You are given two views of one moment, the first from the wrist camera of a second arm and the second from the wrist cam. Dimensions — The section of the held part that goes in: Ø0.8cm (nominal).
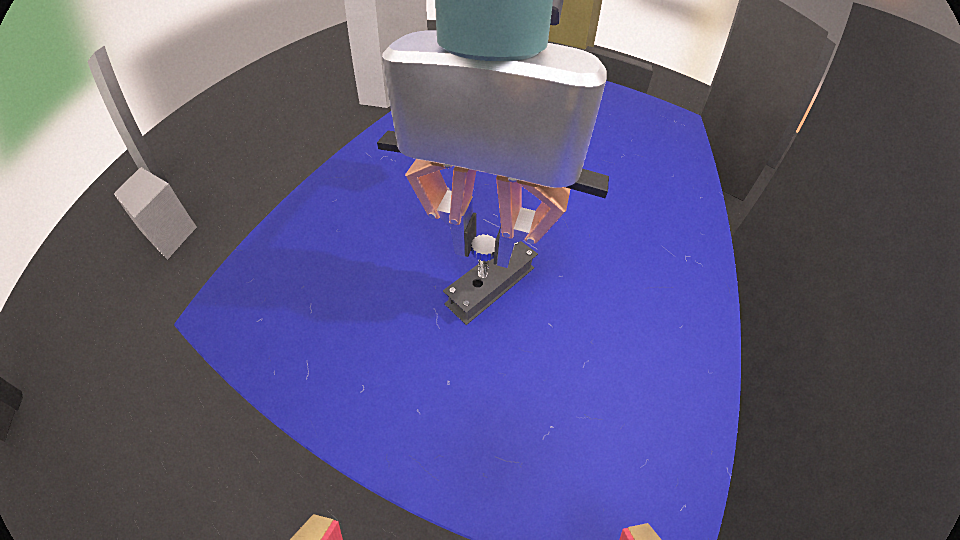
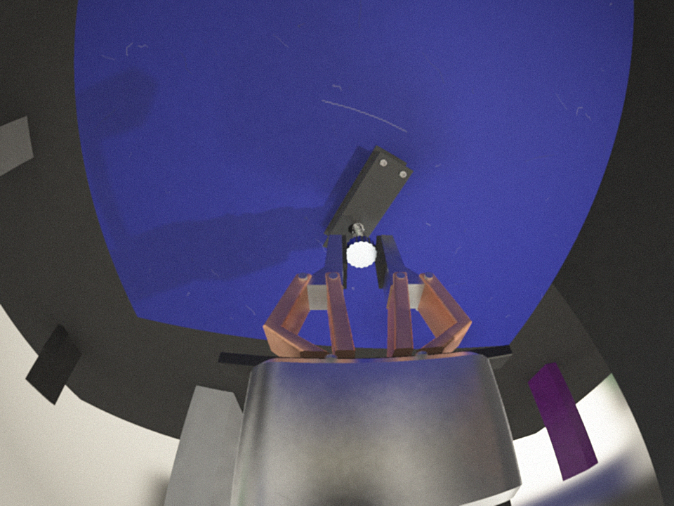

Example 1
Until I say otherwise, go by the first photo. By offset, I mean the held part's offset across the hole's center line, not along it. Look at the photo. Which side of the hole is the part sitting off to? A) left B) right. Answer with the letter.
B

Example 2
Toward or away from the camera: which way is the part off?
Away from the camera
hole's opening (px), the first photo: [477, 283]
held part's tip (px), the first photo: [482, 274]
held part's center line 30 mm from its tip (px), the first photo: [484, 248]
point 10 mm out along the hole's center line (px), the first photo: [478, 275]
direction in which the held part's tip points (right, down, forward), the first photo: [-0.03, 0.61, 0.79]
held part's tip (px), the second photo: [357, 227]
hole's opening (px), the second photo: [353, 229]
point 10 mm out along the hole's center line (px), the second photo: [354, 235]
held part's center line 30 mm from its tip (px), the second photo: [360, 250]
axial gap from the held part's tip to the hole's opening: 7 mm
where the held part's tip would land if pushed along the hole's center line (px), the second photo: [357, 223]
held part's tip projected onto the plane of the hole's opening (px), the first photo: [482, 279]
